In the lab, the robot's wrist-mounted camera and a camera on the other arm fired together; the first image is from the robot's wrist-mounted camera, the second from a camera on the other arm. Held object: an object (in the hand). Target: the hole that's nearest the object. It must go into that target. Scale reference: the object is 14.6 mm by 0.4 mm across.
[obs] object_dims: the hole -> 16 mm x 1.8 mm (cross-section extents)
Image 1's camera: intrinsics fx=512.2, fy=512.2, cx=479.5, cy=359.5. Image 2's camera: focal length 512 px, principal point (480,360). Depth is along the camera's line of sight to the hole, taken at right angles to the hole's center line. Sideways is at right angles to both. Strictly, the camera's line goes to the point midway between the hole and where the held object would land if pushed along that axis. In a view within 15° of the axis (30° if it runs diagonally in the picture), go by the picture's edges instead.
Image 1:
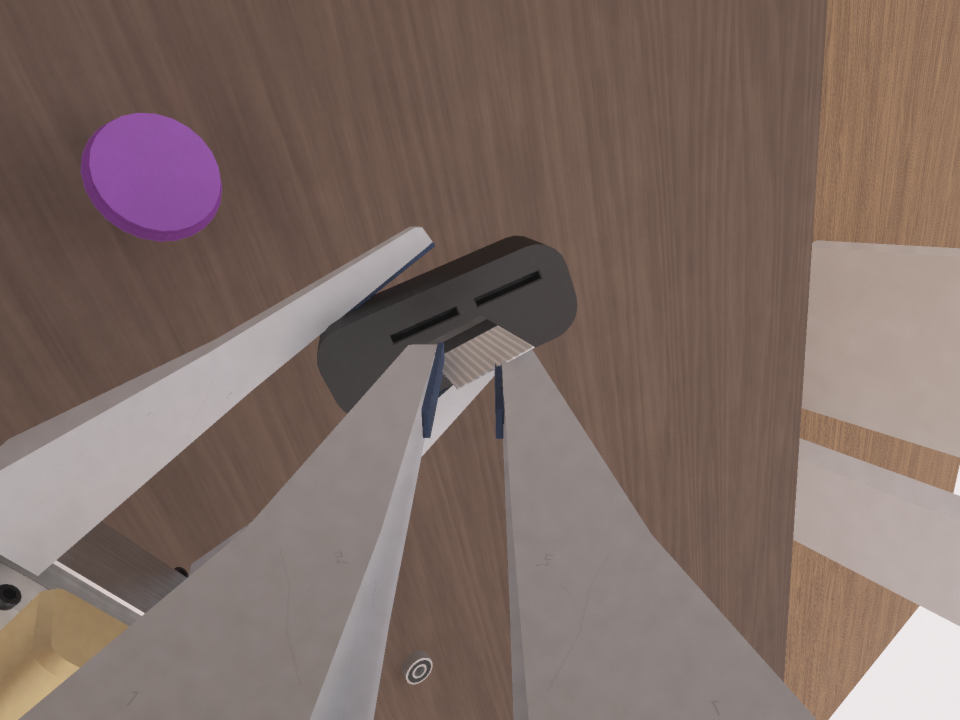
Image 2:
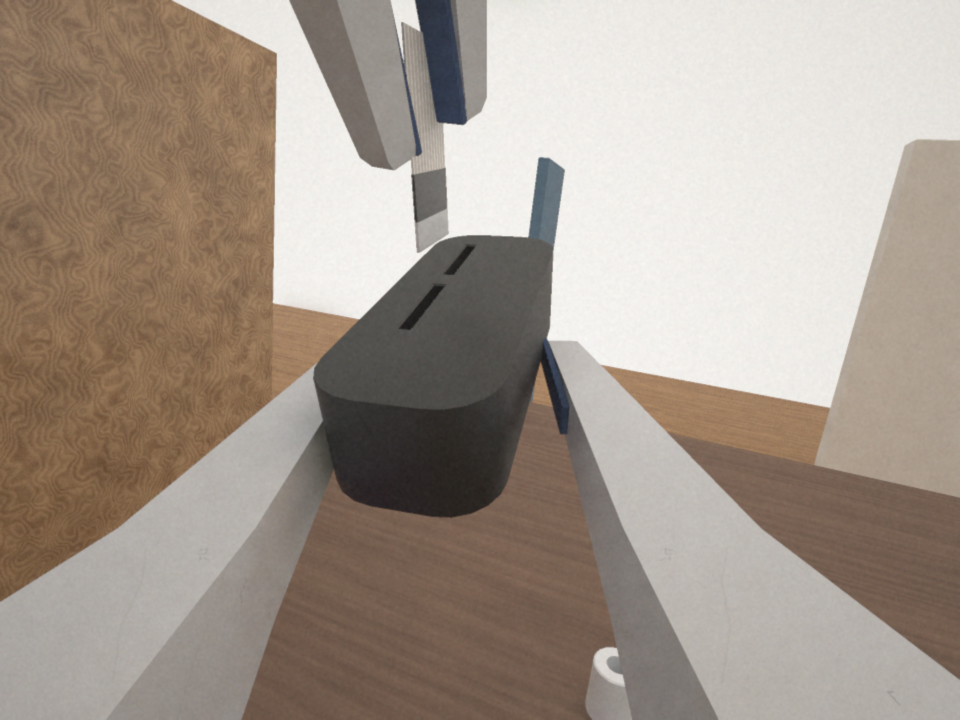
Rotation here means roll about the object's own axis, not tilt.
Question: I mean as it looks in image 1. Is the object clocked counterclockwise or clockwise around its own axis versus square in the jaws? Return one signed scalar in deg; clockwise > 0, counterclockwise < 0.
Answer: -23
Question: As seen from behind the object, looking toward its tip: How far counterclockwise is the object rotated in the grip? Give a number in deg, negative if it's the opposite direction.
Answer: 23
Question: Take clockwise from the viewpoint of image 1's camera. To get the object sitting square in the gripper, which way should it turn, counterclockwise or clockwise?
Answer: clockwise
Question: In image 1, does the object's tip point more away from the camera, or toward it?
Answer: away
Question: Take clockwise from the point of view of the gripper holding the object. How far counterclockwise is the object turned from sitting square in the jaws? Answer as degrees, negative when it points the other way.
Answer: 23
